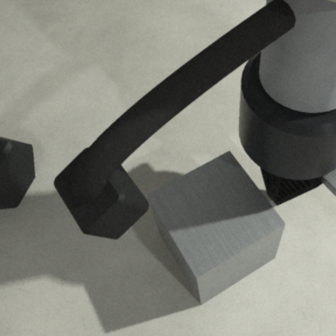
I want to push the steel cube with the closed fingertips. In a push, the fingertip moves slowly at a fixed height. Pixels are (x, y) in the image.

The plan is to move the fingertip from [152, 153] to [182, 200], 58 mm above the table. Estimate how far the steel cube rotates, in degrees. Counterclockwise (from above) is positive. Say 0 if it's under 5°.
10

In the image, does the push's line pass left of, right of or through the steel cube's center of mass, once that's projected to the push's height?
Left of it

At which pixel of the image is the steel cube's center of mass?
[215, 228]

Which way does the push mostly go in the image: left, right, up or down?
down
